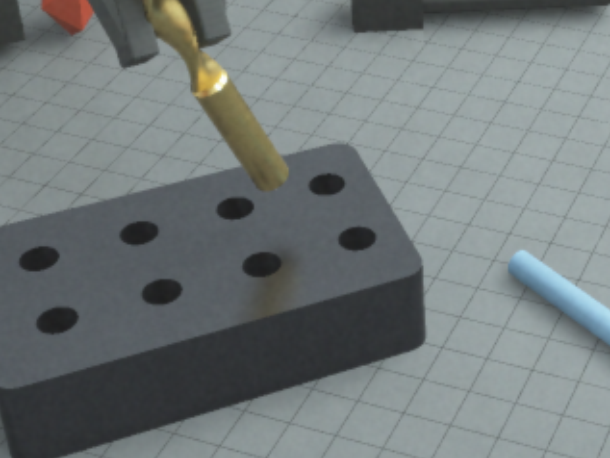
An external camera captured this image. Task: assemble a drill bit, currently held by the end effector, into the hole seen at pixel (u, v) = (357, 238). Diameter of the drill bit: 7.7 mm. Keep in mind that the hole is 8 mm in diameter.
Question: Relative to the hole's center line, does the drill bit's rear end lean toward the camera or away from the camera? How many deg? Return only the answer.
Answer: Toward, 10°
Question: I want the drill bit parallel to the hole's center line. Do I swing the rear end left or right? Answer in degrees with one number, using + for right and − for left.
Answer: 19
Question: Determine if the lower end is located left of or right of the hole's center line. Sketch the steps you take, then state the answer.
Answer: Lower end at [273, 179], hole at [357, 238]
Gap along the axis ≈ 10.3 mm
Pushed straight in, it lands at [277, 218]
Its miss has a component of 77.2 px left
Scale that way ≈ 4.82 px/mm
Offset = 77.2 / 4.82 = 16.0 mm
Final answer: Left
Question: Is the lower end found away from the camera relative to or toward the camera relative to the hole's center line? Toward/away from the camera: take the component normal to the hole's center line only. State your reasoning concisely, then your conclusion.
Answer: Lower end at [273, 179], hole at [357, 238]
Gap along the axis ≈ 10.3 mm
Pushed straight in, it lands at [277, 218]
Its miss has a component of 28.8 px away from the camera
Scale that way ≈ 2.95 px/mm
Offset = 28.8 / 2.95 = 9.8 mm
Final answer: Away
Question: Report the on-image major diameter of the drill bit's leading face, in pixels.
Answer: 30 px
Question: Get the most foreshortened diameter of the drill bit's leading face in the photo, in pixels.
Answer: 20 px
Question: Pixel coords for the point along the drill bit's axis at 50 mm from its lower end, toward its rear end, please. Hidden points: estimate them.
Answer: [163, 14]
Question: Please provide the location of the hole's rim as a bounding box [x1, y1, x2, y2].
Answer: [337, 226, 376, 250]
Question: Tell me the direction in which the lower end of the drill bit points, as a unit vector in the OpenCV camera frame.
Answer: [0.28, 0.66, 0.70]
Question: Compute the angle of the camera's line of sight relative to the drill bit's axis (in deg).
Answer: 47°
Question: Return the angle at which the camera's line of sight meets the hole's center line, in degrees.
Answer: 51°
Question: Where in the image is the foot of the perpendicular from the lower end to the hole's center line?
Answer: [354, 199]
